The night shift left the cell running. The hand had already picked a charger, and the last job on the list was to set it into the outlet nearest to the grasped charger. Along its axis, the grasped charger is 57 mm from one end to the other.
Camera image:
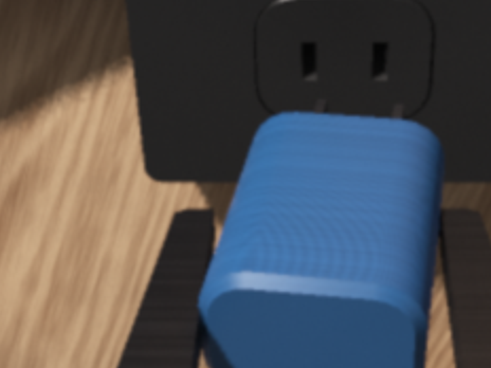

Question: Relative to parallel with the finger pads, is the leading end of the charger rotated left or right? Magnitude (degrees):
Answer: Right, 8°

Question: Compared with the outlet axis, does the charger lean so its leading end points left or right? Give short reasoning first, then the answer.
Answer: Leading end at (360,117)
50 mm back along its center line: (318,312)
If it were straight, that would be at (369,310)
The difference has a component of 51.0 px left
At about 7.57 px/mm, that's 51.0 / 7.57 = 6.7 mm
Its tail end leans asin(6.7 / 50) = 8° that way, so its leading end points right
Final answer: Right

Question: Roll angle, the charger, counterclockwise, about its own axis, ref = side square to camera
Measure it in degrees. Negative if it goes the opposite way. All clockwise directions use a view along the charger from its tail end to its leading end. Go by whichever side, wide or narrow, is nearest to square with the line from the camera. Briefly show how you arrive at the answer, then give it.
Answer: Across its leading end, its midline runs from (318,114) to (403,120)
Square to the camera, that would run from (318,108) to (402,126)
So it's rolled about 10° counterclockwise
Final answer: +10

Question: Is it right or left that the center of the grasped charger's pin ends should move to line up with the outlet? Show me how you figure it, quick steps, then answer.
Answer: Leading end at (360,117), outlet at (344,61)
Gap along the axis ≈ 18.7 mm
Pushed straight in, it lands at (358,64)
Its miss has a component of 13.7 px right
Scale that way ≈ 5.6 px/mm
Offset = 13.7 / 5.6 = 2.4 mm
Final answer: Left

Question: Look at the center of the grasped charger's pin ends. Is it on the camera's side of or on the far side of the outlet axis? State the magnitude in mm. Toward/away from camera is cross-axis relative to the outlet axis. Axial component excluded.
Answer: Far side, 0.6 mm

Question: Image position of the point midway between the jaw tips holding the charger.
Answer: (327,221)

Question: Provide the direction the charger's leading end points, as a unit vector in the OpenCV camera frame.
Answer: [0.13, -0.61, 0.78]

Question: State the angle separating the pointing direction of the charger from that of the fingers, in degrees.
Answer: 8°
